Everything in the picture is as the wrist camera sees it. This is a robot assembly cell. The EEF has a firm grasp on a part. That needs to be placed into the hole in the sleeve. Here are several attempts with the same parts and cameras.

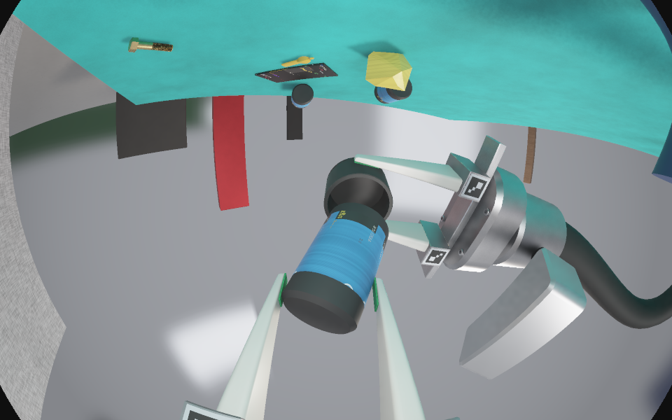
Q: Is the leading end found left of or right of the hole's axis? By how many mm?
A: 0.6 mm left

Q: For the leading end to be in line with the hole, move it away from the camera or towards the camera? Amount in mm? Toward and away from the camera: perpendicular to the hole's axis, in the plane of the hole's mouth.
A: 5.4 mm towards
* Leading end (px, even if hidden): (359, 224)
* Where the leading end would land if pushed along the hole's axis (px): (358, 213)
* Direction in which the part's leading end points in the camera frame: [0.37, -0.63, 0.69]

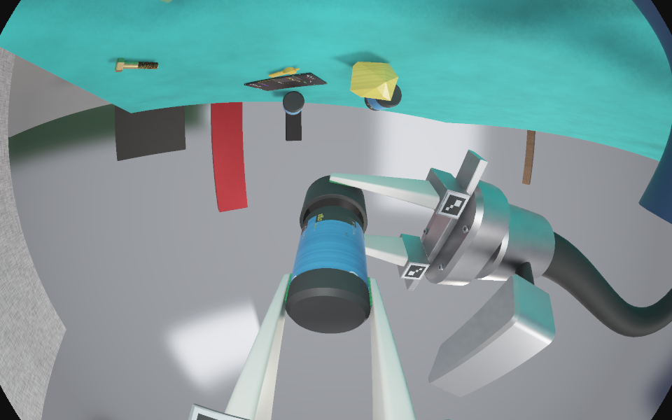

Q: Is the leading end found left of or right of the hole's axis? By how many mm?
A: 0.0 mm

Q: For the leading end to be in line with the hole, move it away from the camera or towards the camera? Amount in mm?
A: 0.0 mm
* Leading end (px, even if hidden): (333, 229)
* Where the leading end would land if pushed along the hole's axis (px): (333, 224)
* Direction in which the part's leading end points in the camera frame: [0.03, -0.55, 0.83]

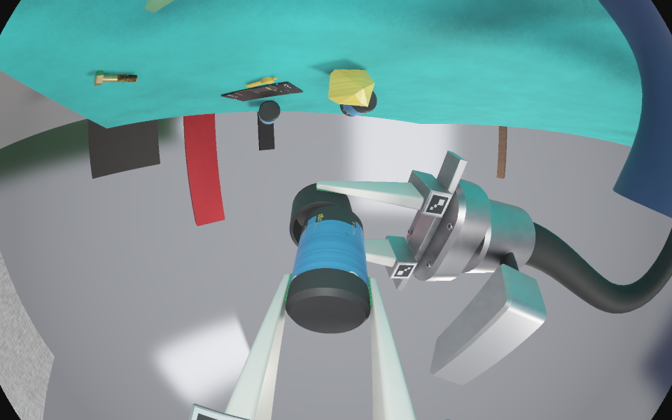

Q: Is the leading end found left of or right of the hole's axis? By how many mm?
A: 5.7 mm right

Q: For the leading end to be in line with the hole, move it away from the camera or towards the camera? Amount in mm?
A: 4.2 mm away
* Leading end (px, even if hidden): (333, 229)
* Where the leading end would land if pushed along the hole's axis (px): (332, 224)
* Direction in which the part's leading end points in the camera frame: [0.03, -0.55, 0.83]

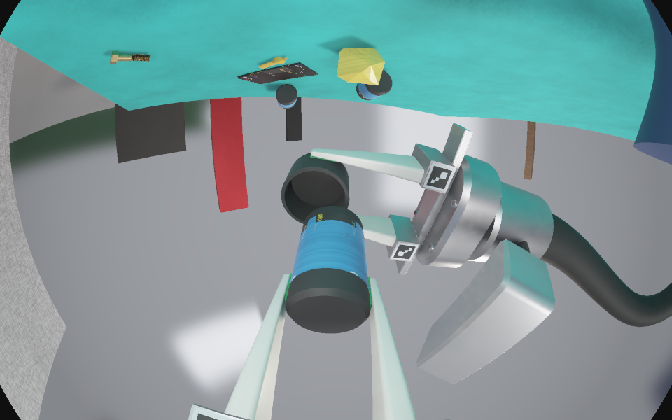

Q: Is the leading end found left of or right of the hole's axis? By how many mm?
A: 12.1 mm right

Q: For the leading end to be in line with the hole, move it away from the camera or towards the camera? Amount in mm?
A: 11.4 mm towards
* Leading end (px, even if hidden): (333, 229)
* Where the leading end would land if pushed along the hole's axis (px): (333, 218)
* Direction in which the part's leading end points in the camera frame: [0.03, -0.55, 0.83]

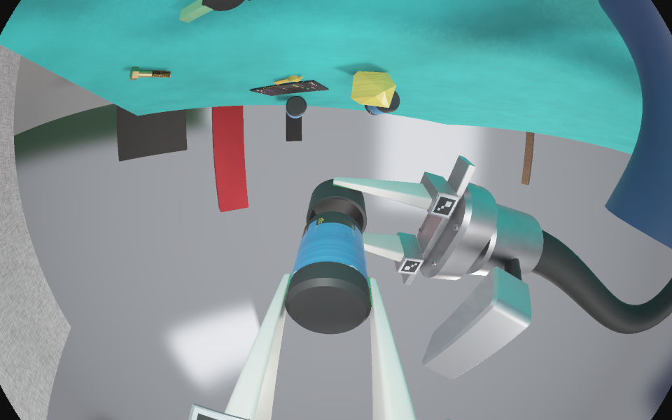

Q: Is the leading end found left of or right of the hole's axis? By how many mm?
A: 1.7 mm left

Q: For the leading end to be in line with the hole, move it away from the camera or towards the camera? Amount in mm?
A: 4.1 mm away
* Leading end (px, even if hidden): (332, 236)
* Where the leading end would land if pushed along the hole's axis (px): (334, 217)
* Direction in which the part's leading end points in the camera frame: [0.03, -0.43, 0.90]

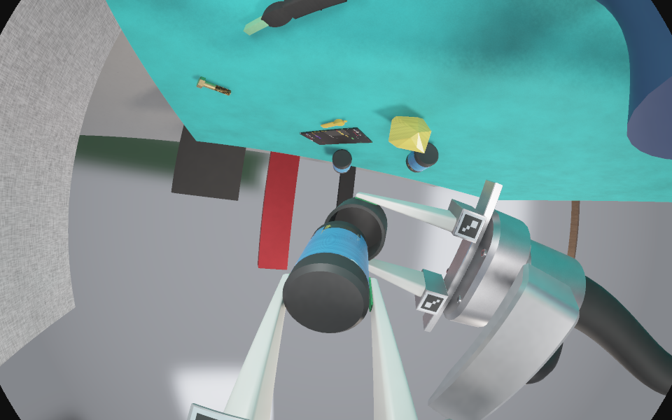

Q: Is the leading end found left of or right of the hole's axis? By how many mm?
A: 6.2 mm left

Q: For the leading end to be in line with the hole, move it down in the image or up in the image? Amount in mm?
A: 4.2 mm up
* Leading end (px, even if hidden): (338, 247)
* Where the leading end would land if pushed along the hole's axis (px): (343, 240)
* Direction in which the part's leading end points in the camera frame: [0.11, -0.24, 0.96]

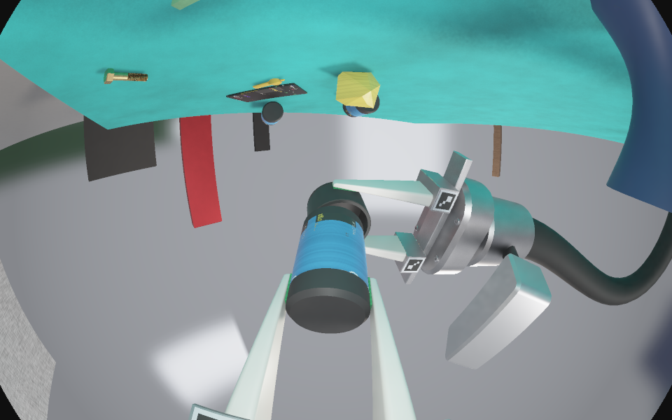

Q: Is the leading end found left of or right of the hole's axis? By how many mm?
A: 4.0 mm left

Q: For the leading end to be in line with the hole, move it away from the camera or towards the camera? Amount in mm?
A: 7.2 mm away
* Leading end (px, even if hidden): (333, 229)
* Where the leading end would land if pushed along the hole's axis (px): (331, 219)
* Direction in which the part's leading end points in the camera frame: [0.03, -0.55, 0.83]

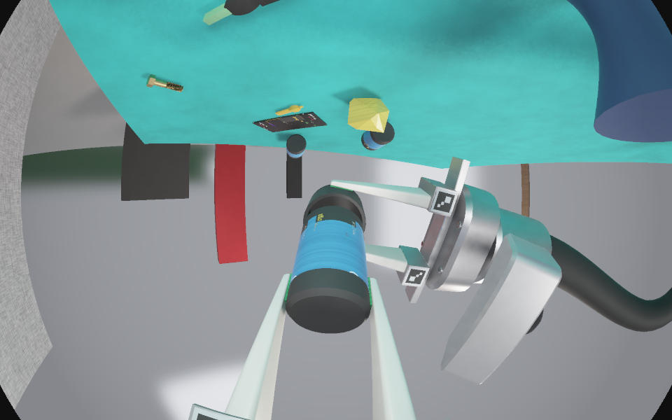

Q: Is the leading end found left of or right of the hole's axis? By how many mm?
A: 0.5 mm left

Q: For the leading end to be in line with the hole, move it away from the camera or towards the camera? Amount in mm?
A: 2.5 mm away
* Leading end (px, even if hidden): (333, 229)
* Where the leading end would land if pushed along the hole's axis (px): (333, 219)
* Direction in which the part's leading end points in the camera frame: [0.03, -0.55, 0.83]
